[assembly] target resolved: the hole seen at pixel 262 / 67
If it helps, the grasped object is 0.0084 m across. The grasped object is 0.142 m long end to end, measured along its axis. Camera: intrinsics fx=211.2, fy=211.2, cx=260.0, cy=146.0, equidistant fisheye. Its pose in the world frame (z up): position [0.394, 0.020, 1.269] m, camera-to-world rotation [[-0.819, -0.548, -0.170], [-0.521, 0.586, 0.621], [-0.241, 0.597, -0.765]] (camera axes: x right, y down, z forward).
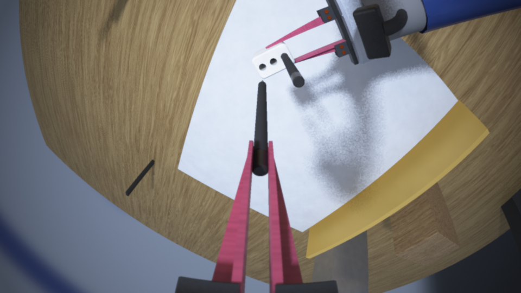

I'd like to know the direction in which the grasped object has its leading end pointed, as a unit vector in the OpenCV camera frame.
[0.01, -0.59, 0.81]

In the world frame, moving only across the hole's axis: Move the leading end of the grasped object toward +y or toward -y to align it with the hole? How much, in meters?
-y, 0.0079 m

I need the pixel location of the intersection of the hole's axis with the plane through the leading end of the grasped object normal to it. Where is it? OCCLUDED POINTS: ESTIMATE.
(262, 71)

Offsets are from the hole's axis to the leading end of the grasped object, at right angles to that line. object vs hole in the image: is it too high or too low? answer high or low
low

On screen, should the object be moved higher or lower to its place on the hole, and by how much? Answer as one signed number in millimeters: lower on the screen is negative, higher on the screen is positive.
+9.4 mm

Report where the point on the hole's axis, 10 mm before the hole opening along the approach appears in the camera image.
(262, 69)

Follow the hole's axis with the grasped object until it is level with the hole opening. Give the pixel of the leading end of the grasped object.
(262, 74)

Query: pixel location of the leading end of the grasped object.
(262, 80)

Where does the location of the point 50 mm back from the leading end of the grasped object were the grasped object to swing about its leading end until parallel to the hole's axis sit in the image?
(261, 95)

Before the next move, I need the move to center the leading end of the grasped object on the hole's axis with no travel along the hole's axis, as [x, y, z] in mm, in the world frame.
[5.1, -7.9, -0.7]

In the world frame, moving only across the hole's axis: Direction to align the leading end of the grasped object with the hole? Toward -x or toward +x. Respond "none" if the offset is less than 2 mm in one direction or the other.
+x

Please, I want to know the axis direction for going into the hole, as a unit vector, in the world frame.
[0.15, 0.18, -0.97]

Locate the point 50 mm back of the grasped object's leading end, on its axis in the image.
(261, 98)
